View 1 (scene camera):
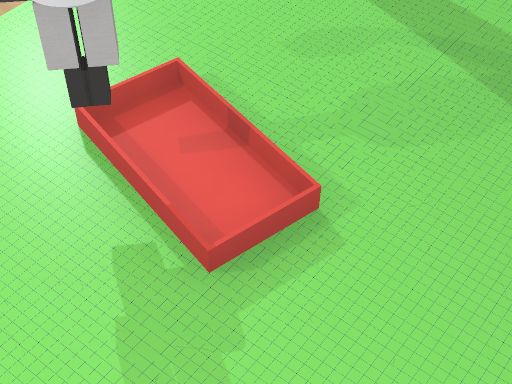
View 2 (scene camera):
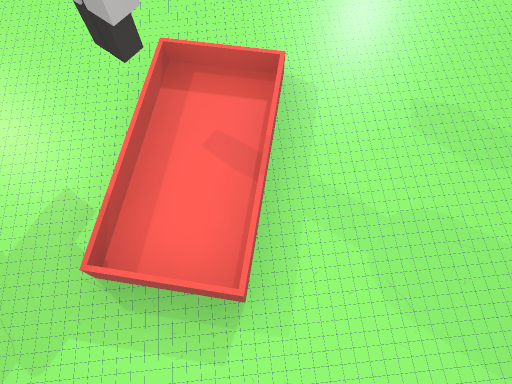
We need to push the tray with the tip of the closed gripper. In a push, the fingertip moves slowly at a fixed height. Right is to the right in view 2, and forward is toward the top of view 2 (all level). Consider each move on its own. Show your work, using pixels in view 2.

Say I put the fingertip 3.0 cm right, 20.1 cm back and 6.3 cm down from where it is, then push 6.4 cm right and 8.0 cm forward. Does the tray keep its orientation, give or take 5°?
Center of mass: (199, 159)
Path: (153, 350) to (251, 233)
Looking along the push, its line passes 7.2 cm right of the center of mass.
Pushing on the right turns it counterclockwise.
Answer: No.

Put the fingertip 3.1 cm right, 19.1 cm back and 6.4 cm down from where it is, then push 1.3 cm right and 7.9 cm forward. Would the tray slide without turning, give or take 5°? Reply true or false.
Center of mass: (199, 159)
Path: (156, 334) to (184, 222)
Looking along the push, its line passes 0.1 cm right of the center of mass.
That leaves almost no lever to turn it.
Answer: true

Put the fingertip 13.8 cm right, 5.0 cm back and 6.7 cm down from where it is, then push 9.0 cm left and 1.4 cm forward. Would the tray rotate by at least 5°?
Center of mass: (199, 159)
Path: (306, 151) to (198, 137)
Looking along the push, its line passes 2.2 cm right of the center of mass.
Pushing on the right turns it counterclockwise.
Answer: Yes.

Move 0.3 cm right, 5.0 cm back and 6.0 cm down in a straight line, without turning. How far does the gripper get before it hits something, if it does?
Path of the gripper's tip: (119, 45) to (138, 147)
Height above the table: 7.1 cm to 1.2 cm
After 5.8 cm, a finger hits the tray at (134, 124).
Answer: About 5.8 cm

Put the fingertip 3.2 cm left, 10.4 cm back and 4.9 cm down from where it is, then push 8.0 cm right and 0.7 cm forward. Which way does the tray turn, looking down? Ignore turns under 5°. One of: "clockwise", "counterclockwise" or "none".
Center of mass: (199, 159)
Path: (77, 205) to (188, 196)
Looking along the push, its line passes 3.9 cm right of the center of mass.
Pushing on the right turns it counterclockwise.
Answer: counterclockwise

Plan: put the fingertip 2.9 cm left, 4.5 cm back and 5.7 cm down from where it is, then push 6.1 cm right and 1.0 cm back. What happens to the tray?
Center of mass: (199, 159)
Path: (99, 141) to (174, 151)
Looking along the push, its line passes 0.1 cm left of the center of mass.
That leaves almost no lever to turn it.
Answer: It slides along with almost no turn.

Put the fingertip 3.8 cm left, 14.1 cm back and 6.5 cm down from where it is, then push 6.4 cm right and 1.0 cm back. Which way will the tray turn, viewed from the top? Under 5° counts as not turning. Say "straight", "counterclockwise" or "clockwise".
Center of mass: (199, 159)
Path: (69, 261) to (156, 275)
Looking along the push, its line passes 9.6 cm right of the center of mass.
Pushing on the right turns it counterclockwise.
Answer: counterclockwise

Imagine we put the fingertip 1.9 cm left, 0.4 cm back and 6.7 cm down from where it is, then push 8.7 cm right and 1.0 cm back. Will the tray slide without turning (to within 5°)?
Center of mass: (199, 159)
Path: (122, 106) to (222, 115)
Looking along the push, its line passes 4.6 cm left of the center of mass.
Pushing on the left turns it clockwise.
Answer: No
